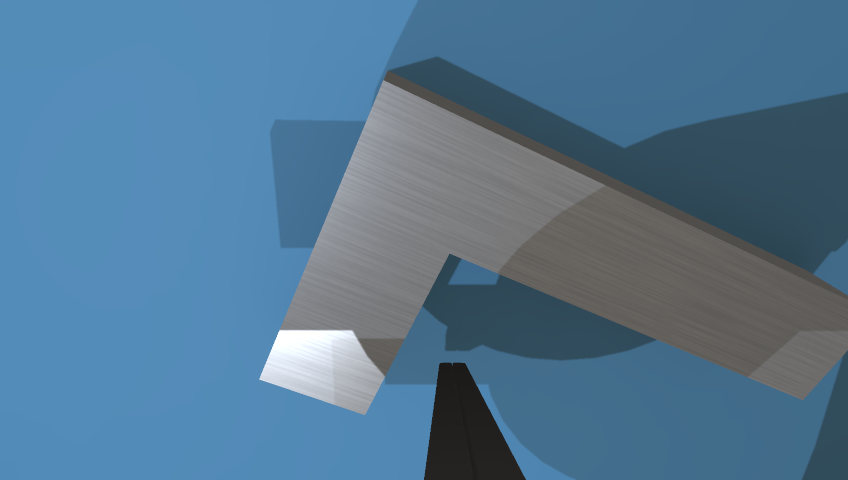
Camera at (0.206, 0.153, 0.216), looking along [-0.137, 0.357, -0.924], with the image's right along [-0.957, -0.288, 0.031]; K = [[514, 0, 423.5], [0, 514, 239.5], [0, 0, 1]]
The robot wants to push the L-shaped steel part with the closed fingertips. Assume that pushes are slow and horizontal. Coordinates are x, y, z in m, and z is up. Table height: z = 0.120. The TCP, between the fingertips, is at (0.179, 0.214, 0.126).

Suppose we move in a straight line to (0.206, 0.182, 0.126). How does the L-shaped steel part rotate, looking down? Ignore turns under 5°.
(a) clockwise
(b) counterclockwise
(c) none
a

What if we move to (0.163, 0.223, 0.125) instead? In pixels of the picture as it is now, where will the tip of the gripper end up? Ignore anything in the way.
(507, 413)
